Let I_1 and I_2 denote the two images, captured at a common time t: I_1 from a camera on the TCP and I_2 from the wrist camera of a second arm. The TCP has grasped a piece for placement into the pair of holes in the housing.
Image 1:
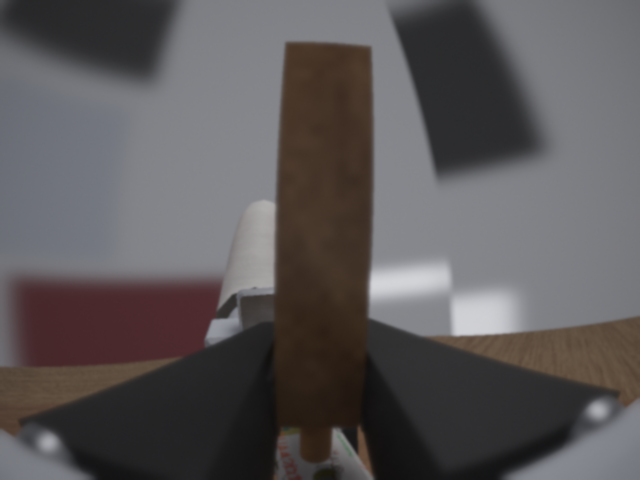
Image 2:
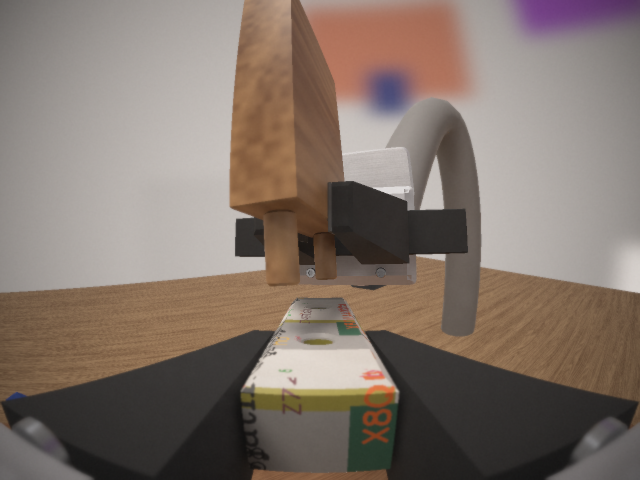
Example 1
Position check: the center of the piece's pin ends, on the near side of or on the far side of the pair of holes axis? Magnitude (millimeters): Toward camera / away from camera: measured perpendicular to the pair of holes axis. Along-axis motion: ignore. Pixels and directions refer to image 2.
far side, 2 mm
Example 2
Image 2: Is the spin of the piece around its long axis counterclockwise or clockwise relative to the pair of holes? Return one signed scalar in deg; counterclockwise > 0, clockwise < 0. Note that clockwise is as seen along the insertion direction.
-15
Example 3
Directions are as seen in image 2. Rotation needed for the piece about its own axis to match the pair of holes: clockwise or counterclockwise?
counterclockwise
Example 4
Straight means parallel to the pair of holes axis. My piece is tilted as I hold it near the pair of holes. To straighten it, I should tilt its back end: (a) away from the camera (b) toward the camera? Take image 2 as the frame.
b
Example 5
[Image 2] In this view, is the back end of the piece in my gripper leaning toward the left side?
Yes
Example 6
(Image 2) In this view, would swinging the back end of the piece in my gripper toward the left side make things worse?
Yes
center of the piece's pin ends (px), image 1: x=314, y=409
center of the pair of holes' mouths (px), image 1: x=307, y=434
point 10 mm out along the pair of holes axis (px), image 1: x=304, y=408
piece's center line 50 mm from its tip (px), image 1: x=318, y=230
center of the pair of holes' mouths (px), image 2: x=318, y=319
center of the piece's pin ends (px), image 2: x=309, y=281
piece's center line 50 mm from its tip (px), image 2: x=300, y=115
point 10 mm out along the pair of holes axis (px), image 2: x=318, y=282
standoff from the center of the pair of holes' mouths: 10 mm
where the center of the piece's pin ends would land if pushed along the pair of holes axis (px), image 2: x=310, y=317
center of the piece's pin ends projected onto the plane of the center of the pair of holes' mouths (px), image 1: x=316, y=435
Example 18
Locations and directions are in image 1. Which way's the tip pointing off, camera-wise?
Away from the camera.
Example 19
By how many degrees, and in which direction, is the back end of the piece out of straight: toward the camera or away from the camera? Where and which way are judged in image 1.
3°, toward the camera
